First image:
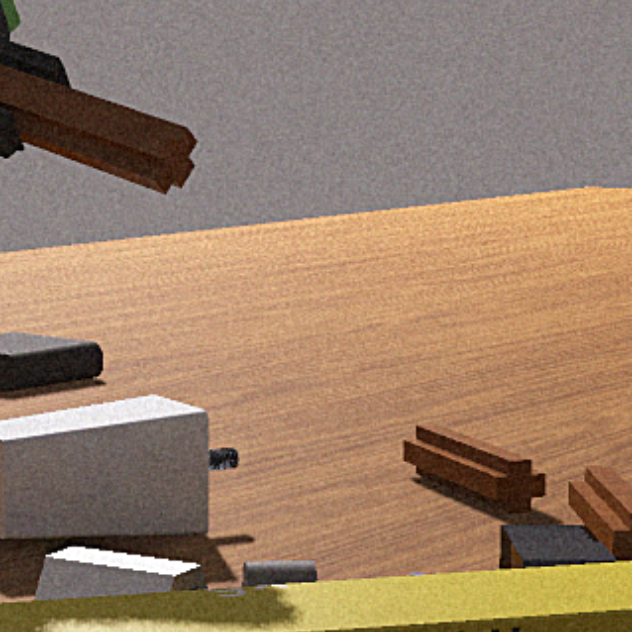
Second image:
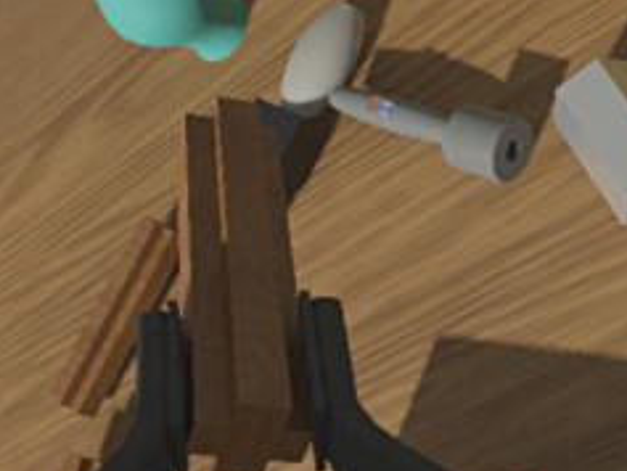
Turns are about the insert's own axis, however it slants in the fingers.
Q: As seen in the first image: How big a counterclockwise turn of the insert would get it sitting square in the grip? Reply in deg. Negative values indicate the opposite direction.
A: -16

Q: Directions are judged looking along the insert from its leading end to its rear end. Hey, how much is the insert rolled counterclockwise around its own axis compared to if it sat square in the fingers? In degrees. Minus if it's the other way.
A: 16
